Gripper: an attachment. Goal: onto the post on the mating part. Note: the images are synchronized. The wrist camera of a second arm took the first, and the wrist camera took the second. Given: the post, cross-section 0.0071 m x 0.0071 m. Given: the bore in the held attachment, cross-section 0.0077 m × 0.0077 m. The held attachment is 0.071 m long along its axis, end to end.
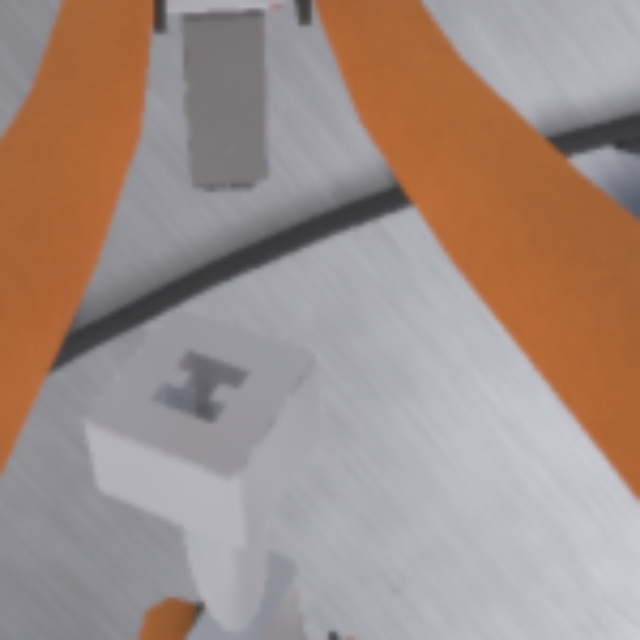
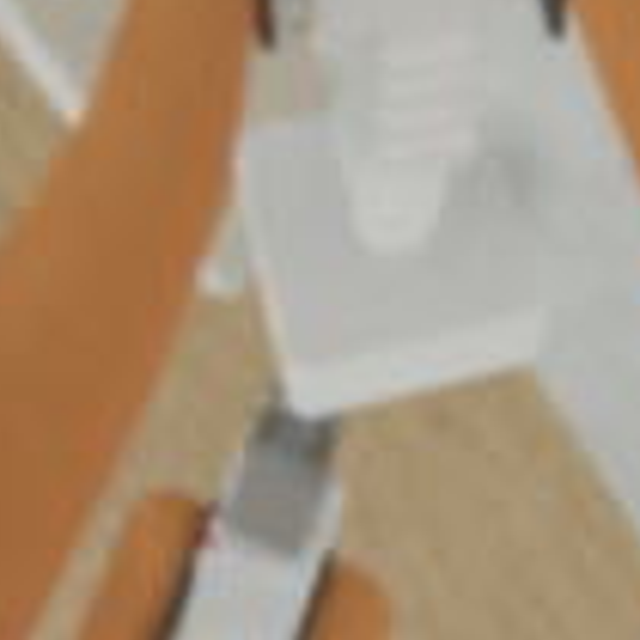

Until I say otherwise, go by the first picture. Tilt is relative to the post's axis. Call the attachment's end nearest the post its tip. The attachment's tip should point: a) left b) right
b

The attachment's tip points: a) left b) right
a

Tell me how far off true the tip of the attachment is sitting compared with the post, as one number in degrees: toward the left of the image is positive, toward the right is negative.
6.0°

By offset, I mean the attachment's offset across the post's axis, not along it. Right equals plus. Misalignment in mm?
-3.5 mm

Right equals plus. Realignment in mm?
3.5 mm

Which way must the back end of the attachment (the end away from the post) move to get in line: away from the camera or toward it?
Away from the camera

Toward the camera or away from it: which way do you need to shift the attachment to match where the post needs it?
Toward

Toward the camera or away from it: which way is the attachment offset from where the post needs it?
Away
